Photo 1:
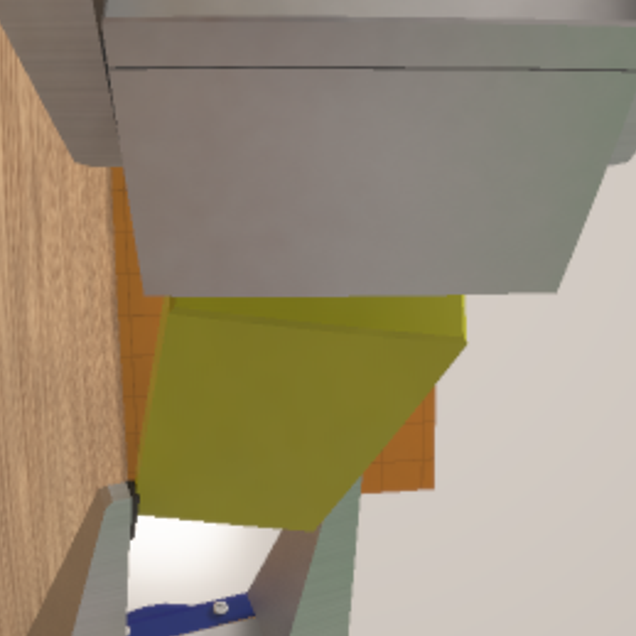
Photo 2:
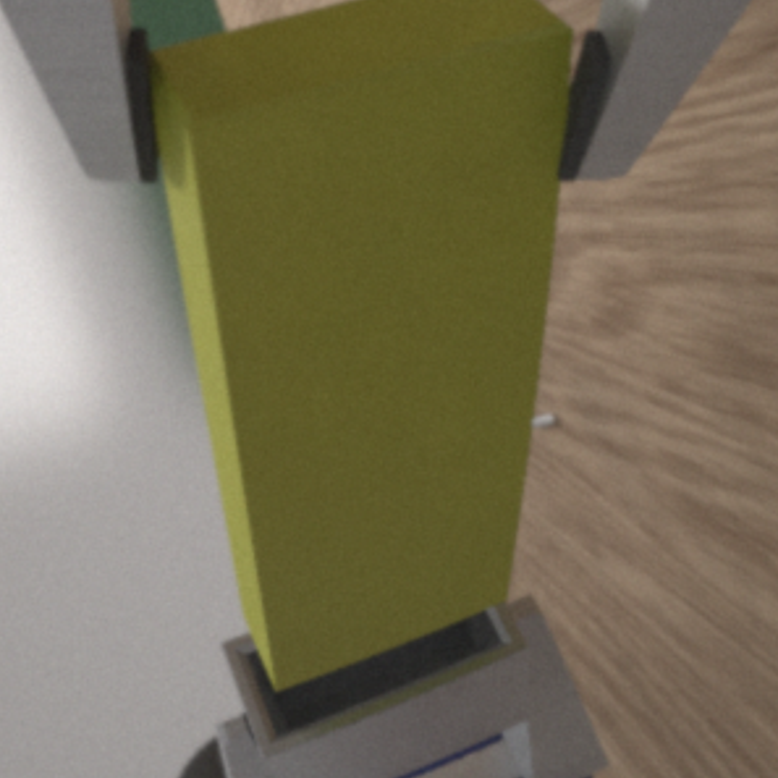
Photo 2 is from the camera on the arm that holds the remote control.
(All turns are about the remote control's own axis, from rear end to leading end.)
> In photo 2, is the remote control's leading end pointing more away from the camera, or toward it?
away
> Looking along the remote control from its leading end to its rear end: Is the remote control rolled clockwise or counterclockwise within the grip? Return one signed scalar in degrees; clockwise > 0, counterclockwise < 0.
20
